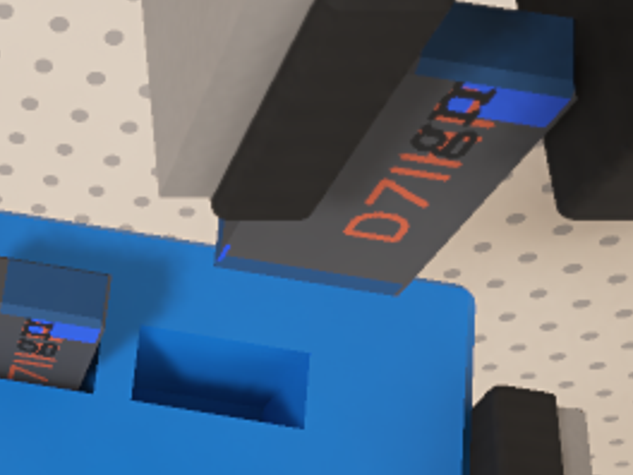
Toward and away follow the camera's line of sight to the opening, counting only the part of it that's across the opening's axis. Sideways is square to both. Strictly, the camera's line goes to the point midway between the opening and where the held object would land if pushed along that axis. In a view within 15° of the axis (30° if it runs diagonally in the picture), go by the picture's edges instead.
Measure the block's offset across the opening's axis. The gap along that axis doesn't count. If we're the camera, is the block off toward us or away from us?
toward us
